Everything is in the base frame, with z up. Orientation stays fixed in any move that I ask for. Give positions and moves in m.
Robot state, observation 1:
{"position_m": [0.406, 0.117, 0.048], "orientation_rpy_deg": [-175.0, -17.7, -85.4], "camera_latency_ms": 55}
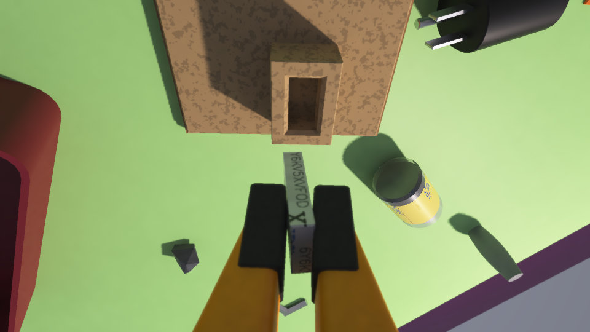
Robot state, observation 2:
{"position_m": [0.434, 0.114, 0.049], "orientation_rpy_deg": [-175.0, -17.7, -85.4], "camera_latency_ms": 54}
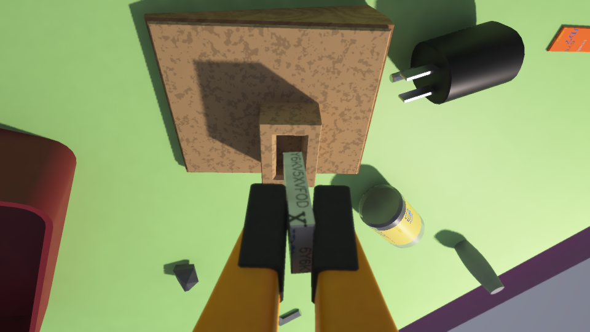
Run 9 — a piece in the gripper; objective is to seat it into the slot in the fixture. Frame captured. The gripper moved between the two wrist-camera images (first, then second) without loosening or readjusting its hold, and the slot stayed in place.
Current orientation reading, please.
[-175.0, -17.7, -85.4]
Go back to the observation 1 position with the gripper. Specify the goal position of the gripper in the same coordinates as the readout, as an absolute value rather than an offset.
[0.406, 0.117, 0.048]
